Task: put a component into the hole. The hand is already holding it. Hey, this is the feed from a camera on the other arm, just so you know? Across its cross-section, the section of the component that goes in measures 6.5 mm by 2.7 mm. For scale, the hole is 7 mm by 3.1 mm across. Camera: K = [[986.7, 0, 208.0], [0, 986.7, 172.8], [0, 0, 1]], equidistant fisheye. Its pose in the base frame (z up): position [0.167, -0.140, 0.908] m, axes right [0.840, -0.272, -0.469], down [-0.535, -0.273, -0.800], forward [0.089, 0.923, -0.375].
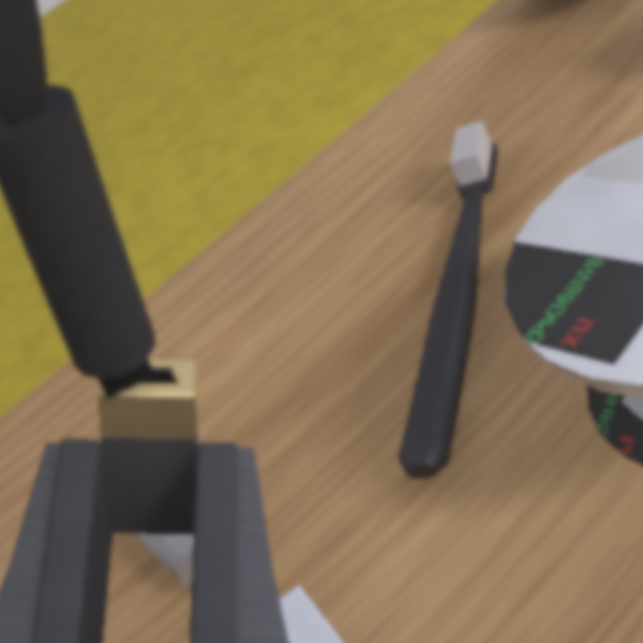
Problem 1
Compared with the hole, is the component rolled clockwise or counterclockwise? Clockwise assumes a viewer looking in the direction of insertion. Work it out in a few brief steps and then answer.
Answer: Across its tip, its midline runs from [103, 393] to [151, 370]
Matched to the hole, that would run from [101, 385] to [152, 378]
So it's rolled about 25° counterclockwise
Answer: Counterclockwise
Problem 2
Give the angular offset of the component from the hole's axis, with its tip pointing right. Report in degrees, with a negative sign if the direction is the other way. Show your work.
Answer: Tip at [127, 381]
30 mm back along its center line: [50, 181]
If it were straight, that would be at [117, 150]
The difference has a component of 65.9 px left
At about 9.57 px/mm, that's 65.9 / 9.57 = 6.9 mm
Its tail end leans asin(6.9 / 30) = 13° that way, so its tip points right
Answer: 13
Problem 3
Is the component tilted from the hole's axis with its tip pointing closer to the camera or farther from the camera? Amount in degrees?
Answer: 9° farther
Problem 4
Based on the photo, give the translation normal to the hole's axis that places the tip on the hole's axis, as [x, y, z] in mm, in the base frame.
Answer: [2.9, 2.2, -1.2]
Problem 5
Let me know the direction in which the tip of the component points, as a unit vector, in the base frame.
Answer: [-0.20, 0.23, -0.95]
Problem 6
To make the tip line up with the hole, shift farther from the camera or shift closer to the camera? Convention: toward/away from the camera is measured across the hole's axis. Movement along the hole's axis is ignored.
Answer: Farther
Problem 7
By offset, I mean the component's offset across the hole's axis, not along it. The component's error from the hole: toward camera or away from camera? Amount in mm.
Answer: Toward camera, 2.8 mm.
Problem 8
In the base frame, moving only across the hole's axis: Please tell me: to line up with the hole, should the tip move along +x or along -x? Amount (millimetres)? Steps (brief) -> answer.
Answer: Move right ≈ 2.6 mm, along [0.86, -0.19, -0.47]
Move farther from the camera ≈ 2.8 mm, along [0.22, 0.97, 0.02]
x: 2.6 × 0.86 + 2.8 × 0.22 = 2.9 mm
Answer: 2.9 mm +x
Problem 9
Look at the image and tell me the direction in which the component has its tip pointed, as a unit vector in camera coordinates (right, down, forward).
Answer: [0.21, 0.81, 0.55]
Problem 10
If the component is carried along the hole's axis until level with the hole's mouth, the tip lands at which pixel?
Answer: [127, 389]
